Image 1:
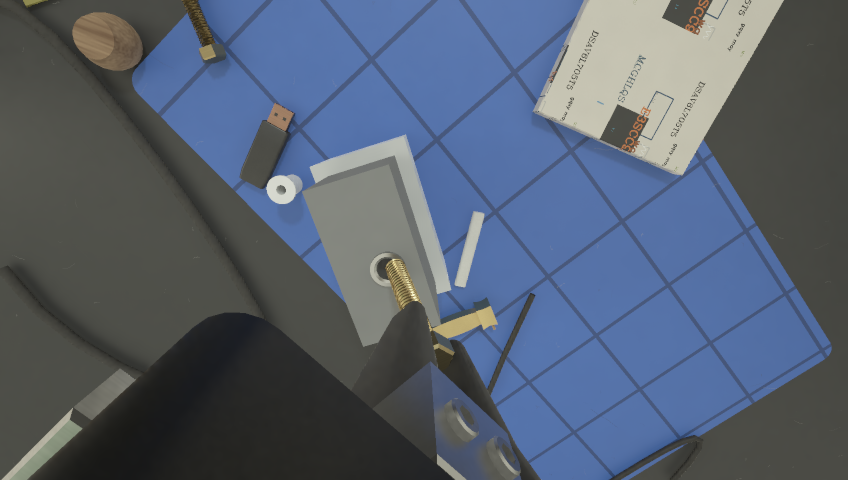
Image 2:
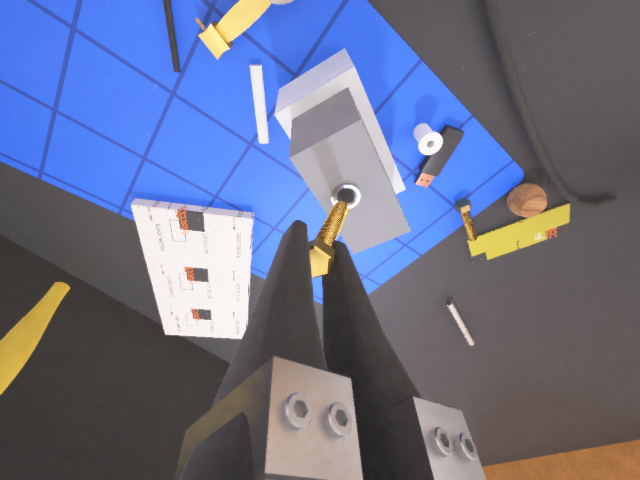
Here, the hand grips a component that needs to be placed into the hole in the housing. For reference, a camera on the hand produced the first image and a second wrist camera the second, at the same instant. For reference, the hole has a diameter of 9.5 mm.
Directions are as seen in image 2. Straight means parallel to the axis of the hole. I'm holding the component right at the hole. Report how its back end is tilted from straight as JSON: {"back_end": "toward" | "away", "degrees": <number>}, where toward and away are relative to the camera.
{"back_end": "toward", "degrees": 15}

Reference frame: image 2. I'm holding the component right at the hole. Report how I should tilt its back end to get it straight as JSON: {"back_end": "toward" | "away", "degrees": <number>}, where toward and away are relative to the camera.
{"back_end": "away", "degrees": 15}

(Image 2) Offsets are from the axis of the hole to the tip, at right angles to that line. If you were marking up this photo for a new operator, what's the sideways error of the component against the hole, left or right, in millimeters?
Left, 3.2 mm

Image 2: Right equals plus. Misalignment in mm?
-3.2 mm

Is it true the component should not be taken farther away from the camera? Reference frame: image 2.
Yes

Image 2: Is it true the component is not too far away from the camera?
No

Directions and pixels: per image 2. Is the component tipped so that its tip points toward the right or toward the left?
Its tip points toward the right.

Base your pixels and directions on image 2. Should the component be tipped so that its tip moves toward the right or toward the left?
Its tip should move toward the left.
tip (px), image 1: x=395, y=266
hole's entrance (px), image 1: x=387, y=269
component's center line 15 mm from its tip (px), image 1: x=404, y=289
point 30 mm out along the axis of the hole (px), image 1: x=382, y=302
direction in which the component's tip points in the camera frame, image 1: [-0.27, -0.50, 0.82]
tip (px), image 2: x=341, y=208
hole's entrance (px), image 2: x=345, y=197
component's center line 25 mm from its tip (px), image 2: x=329, y=231
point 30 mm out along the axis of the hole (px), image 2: x=353, y=236
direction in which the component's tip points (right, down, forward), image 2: [0.26, -0.48, 0.84]
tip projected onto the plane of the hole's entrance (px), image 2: x=340, y=203
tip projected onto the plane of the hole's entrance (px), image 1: x=395, y=262

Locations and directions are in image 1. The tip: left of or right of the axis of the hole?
right

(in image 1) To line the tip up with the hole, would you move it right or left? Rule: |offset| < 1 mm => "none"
left
